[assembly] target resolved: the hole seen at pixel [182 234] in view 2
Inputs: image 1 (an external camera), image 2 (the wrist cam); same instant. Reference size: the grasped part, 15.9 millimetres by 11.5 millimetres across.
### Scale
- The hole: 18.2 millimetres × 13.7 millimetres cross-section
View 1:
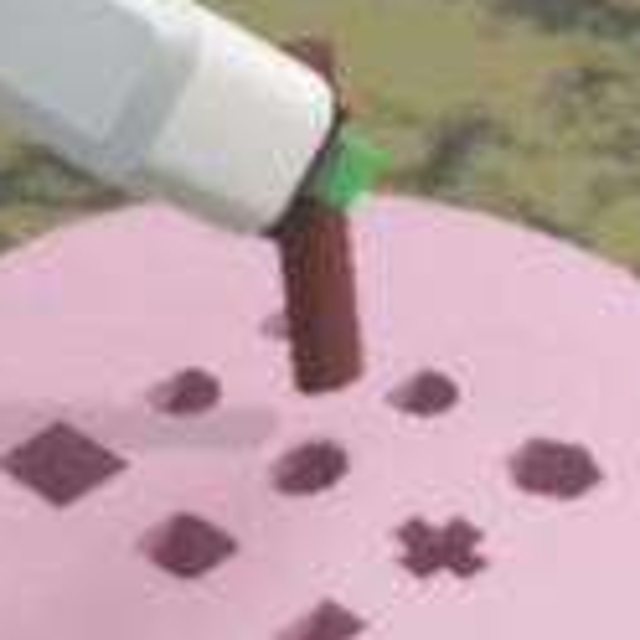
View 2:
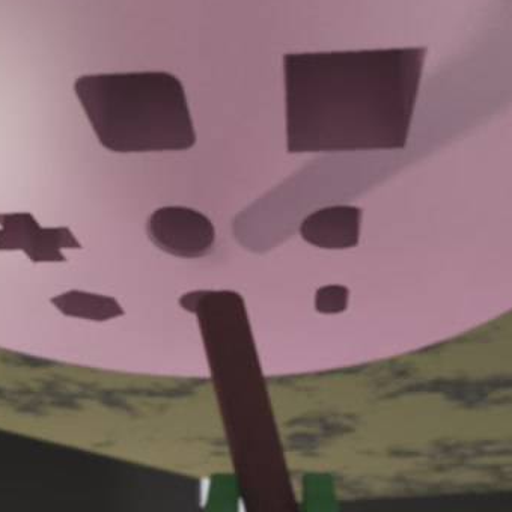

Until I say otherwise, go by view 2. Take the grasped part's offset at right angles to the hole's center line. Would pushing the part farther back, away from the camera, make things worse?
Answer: Yes
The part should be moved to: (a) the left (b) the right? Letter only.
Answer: a
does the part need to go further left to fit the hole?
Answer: yes
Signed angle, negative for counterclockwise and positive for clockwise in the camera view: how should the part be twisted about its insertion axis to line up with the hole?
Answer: -3°
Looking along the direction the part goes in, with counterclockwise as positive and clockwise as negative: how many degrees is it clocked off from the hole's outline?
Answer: -3°
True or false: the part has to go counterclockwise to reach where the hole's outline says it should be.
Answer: True.
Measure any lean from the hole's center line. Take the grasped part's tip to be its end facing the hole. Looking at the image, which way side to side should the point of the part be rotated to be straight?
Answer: Right
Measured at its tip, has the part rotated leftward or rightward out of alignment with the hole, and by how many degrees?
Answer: Leftward, 14°
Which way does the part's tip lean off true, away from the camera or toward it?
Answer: Away
